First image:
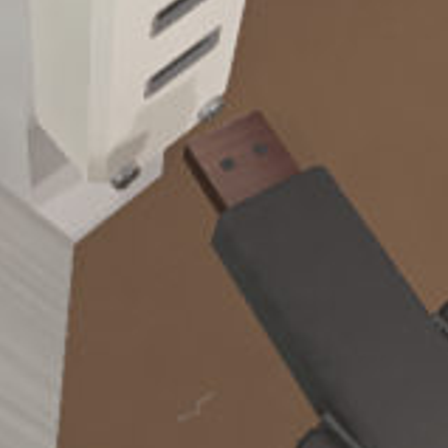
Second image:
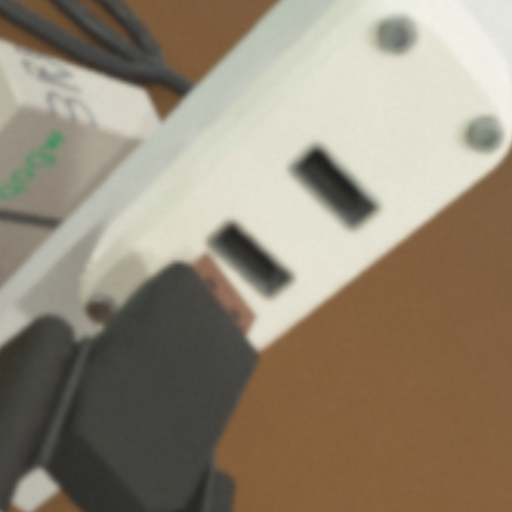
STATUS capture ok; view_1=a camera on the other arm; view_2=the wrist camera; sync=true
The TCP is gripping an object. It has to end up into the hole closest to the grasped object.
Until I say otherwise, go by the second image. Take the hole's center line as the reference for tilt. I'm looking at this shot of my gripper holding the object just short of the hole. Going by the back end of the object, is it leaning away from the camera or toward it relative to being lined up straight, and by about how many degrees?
Toward the camera, 9°
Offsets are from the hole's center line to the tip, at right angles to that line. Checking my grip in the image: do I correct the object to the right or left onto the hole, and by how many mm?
Right, 3.0 mm
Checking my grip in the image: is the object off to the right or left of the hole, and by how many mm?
Left, 3.0 mm
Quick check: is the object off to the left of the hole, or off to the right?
It's off to the left.
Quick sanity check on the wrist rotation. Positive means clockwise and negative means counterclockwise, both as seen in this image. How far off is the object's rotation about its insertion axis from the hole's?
6°
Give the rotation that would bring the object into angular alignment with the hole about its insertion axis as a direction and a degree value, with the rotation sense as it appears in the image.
anticlockwise 6 deg
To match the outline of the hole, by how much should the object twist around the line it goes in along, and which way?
Anticlockwise, 6°.
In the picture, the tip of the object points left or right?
right
